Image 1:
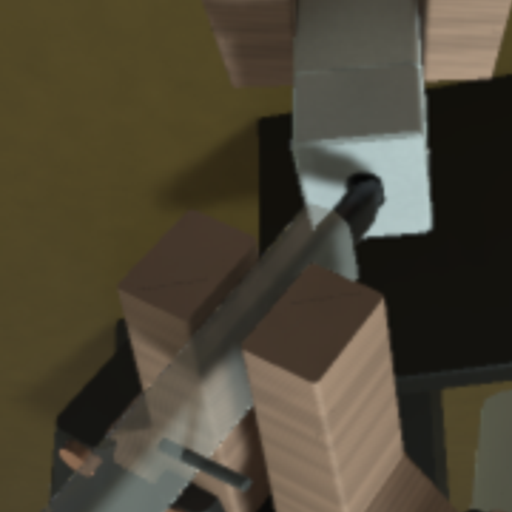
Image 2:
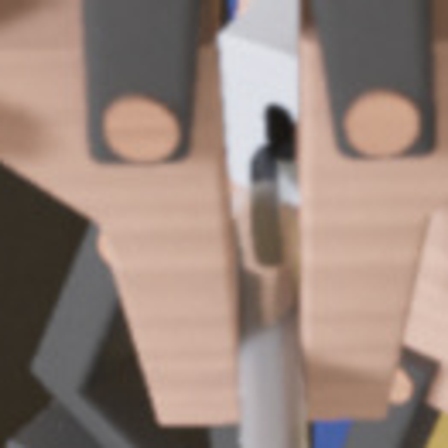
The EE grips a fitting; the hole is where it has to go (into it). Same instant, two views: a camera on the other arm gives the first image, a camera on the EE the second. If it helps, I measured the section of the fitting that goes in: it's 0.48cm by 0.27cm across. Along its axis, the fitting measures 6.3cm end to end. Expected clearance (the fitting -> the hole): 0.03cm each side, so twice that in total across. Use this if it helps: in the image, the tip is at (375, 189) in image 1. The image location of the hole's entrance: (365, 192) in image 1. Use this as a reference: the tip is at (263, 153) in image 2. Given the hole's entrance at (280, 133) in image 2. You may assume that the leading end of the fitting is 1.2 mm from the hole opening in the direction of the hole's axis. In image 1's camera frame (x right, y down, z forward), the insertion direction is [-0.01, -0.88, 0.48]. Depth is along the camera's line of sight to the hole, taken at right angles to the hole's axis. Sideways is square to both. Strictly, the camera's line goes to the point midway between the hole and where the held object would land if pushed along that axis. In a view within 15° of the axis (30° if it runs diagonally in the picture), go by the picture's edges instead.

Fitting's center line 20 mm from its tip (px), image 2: (270, 327)

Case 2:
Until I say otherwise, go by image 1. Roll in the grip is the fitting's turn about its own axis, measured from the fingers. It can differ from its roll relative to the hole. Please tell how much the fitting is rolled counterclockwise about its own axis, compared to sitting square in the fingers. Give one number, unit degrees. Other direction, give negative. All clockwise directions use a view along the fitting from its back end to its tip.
5.8
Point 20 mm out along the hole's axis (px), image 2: (163, 267)

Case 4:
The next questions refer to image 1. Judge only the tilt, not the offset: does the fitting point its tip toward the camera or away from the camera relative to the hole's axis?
Away

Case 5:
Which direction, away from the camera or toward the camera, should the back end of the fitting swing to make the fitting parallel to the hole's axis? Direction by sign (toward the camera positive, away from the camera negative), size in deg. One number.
-4.5
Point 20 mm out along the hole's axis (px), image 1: (367, 363)
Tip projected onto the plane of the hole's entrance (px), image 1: (375, 179)
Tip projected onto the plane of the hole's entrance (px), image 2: (270, 145)

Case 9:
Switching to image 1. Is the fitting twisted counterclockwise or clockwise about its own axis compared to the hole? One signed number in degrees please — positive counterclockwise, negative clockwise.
2.3
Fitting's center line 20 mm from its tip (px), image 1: (258, 328)

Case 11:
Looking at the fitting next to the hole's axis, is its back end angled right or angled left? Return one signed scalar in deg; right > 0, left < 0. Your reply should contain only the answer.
-32.1

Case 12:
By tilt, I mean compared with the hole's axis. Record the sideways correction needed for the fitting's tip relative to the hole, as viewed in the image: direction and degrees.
Left, 32.1°

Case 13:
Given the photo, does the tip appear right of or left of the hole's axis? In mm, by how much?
Right, 1 mm

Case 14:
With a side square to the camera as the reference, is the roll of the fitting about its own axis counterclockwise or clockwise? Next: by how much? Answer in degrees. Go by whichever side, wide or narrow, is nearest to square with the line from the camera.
Counterclockwise, 34.9°

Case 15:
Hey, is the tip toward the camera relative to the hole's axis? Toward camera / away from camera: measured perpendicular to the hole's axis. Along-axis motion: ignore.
Yes
